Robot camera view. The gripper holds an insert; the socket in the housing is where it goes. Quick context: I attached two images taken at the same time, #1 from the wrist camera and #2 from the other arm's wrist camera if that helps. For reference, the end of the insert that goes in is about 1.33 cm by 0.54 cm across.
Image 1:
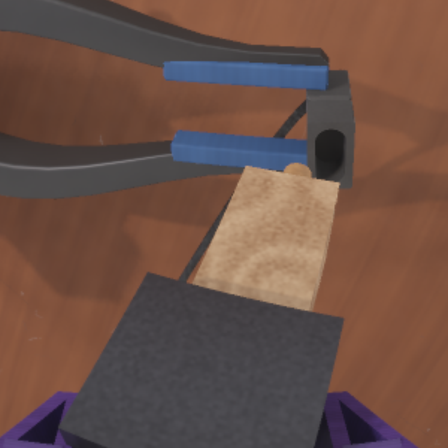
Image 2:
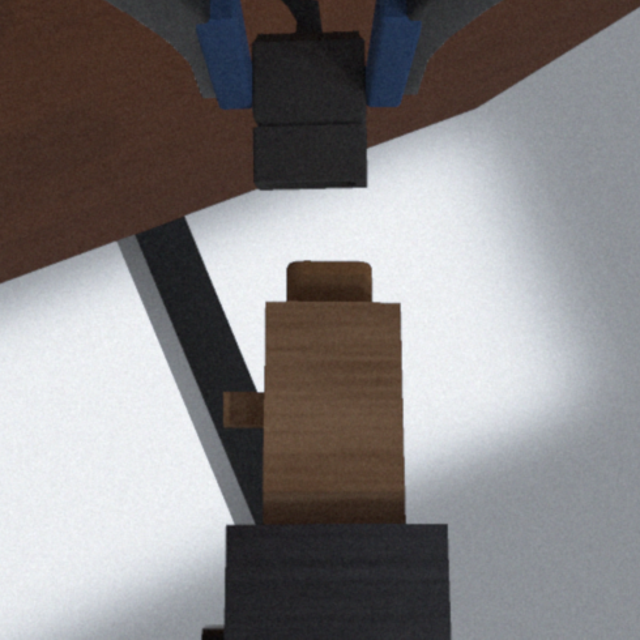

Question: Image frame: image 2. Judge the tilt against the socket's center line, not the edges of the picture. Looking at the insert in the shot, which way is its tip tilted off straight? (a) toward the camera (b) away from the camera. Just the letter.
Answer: b

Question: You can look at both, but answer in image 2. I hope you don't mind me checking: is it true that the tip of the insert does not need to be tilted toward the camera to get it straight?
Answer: No

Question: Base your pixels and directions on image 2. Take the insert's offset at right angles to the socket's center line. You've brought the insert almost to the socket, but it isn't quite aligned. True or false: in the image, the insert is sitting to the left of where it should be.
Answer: False

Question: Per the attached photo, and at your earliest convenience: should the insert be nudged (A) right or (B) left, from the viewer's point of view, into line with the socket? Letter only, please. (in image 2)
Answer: B

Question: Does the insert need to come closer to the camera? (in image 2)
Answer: No.

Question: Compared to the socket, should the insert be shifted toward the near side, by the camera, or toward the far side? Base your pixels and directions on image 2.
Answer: Toward the far side, 7 mm.
